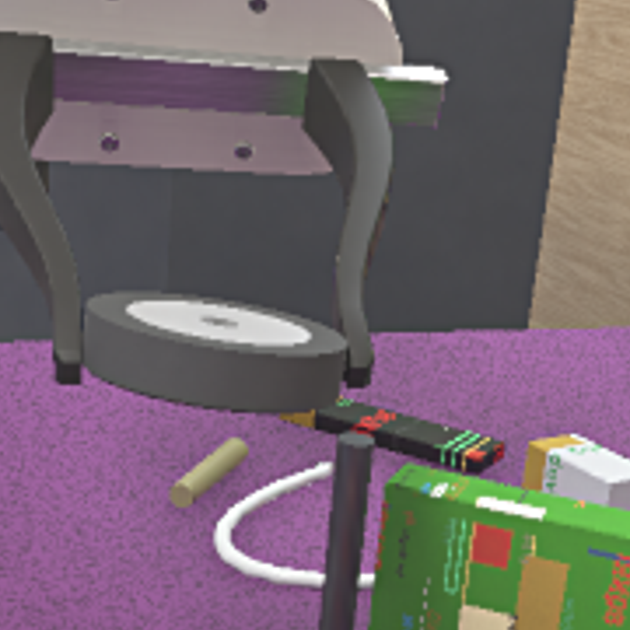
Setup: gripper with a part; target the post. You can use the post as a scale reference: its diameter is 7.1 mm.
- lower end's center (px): [212, 379]
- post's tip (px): [356, 439]
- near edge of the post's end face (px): [356, 445]
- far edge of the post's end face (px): [355, 432]
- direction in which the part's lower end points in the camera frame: [-0.19, 0.95, 0.26]
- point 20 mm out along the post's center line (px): [366, 337]
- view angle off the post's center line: 70.4 deg
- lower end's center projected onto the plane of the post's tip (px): [211, 395]
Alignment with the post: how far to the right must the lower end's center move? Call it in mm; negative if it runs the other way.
+28.3
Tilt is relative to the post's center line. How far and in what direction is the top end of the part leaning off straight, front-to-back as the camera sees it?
4.9° away from the camera
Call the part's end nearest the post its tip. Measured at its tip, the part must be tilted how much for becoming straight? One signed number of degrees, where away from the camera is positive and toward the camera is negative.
+4.9°
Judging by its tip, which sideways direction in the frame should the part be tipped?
Right
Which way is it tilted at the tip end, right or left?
left
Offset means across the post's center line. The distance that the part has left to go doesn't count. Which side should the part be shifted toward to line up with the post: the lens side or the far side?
the lens side
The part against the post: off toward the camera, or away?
away
